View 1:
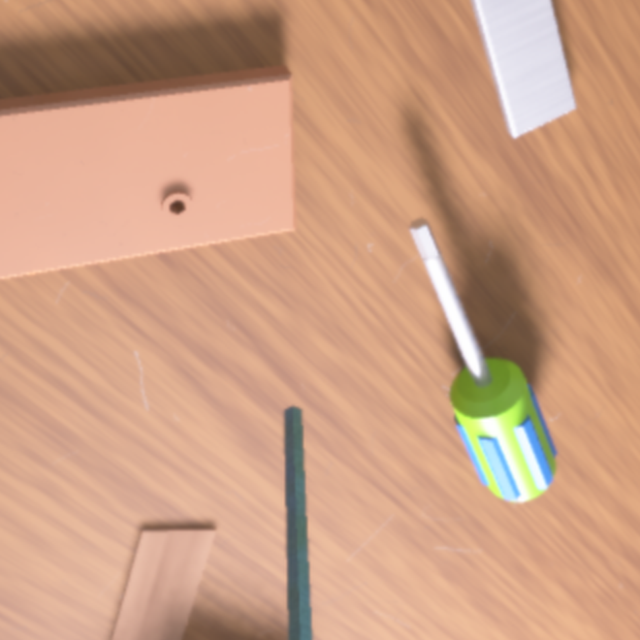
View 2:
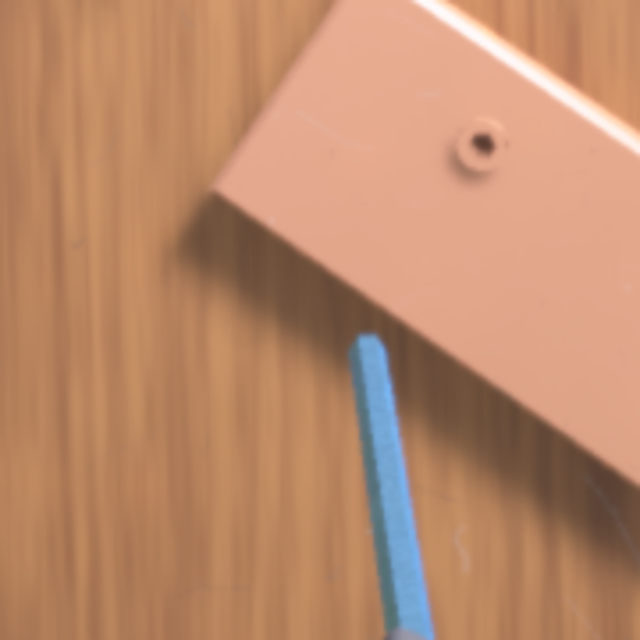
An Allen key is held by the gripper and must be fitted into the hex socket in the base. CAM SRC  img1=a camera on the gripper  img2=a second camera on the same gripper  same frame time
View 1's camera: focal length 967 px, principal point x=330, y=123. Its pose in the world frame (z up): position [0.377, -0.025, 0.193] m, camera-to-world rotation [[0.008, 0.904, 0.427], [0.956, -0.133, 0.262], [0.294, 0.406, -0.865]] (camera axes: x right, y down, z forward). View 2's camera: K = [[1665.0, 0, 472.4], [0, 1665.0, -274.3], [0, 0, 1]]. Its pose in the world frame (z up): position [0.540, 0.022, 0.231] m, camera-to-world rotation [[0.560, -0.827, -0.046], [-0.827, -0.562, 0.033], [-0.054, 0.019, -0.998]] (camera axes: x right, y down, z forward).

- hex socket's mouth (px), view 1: x=177, y=207
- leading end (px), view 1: x=292, y=412
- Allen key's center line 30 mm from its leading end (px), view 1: x=298, y=577
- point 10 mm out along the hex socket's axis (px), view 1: x=184, y=230
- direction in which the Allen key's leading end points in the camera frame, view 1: [-0.06, -0.42, 0.90]
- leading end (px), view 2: x=366, y=350
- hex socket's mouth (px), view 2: x=482, y=145
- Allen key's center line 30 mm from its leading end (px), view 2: x=398, y=562
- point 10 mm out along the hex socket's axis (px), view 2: x=478, y=166
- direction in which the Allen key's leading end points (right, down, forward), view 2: [-0.14, -0.16, 0.98]
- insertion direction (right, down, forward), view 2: [0.05, -0.02, 1.00]
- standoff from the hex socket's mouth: 73 mm
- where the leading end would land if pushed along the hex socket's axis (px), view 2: x=429, y=136
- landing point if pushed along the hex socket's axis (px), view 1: x=205, y=190
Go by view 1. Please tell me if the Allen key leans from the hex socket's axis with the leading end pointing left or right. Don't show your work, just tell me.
right
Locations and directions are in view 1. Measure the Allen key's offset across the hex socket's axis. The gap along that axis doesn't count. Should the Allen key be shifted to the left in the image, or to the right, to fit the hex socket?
It should be shifted to the left.
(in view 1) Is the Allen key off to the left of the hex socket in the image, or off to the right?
It's off to the right.
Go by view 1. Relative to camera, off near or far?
Near
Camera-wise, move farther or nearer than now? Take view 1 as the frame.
Farther
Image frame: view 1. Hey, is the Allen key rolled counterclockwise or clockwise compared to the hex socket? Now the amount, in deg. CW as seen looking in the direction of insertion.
Unclear from this view: somewhere between 8 degrees clockwise and 26 degrees counterclockwise. A closer look or another angle would help.
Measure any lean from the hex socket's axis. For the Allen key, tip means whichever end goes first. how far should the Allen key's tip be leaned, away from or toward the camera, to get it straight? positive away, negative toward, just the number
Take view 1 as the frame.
-3°
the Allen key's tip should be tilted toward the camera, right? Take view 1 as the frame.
yes
